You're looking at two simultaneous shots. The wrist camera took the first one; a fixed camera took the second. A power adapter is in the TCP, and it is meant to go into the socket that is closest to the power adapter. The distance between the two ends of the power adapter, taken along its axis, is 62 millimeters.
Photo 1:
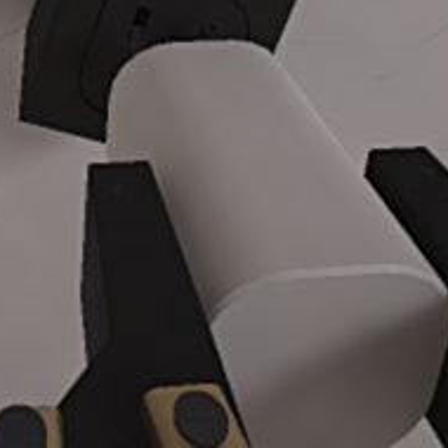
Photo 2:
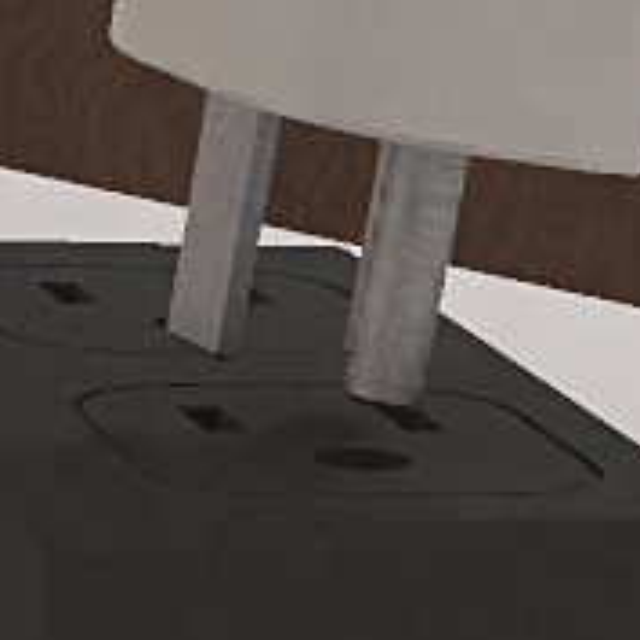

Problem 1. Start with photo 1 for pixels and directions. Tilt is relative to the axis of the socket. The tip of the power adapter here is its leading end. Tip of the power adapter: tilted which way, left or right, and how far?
7° to the left
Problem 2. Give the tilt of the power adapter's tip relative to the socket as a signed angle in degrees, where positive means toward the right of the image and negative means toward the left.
-7°
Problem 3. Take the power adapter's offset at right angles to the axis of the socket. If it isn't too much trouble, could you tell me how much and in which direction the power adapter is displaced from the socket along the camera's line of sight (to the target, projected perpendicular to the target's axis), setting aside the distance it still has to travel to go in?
0.7 mm toward the camera
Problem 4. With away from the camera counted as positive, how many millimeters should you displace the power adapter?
0.7 mm
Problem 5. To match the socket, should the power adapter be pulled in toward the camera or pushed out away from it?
Pushed out
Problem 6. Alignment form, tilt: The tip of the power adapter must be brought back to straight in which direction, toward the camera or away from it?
The tip must be brought back 5° away from the camera.
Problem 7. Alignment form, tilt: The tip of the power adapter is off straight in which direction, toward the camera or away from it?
The tip is off straight by 5° toward the camera.
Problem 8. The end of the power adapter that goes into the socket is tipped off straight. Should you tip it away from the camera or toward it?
away
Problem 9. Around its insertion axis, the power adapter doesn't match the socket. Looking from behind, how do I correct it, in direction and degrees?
Clockwise by 15°
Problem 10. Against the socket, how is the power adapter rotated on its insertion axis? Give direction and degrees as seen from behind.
Anticlockwise 15°
